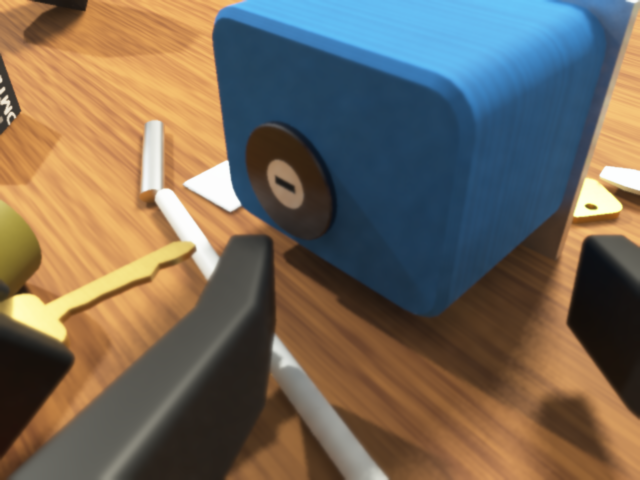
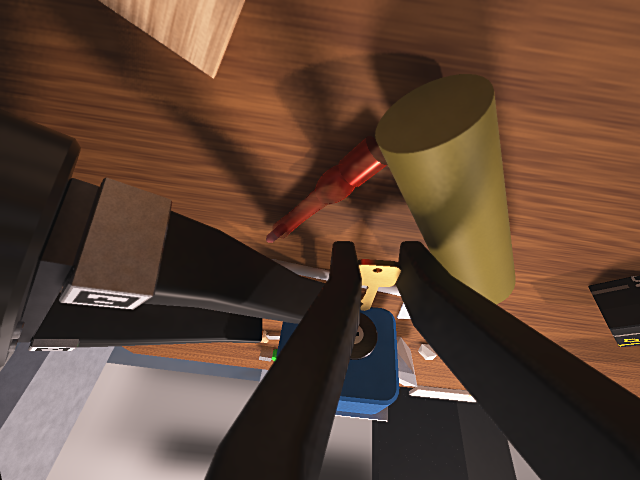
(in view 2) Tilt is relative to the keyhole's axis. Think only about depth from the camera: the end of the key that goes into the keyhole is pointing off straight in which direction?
Away from the camera
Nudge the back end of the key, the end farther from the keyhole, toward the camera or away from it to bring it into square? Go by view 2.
Away from it
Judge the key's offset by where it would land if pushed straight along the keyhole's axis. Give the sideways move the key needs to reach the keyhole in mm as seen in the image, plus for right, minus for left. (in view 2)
-1.8 mm
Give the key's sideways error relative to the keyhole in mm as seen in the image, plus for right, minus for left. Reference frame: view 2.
+1.8 mm
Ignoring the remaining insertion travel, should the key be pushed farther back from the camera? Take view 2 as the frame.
No.
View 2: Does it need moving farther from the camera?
No.
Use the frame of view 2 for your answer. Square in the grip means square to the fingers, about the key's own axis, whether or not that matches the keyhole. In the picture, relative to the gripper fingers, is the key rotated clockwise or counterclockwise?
It's rotated clockwise.
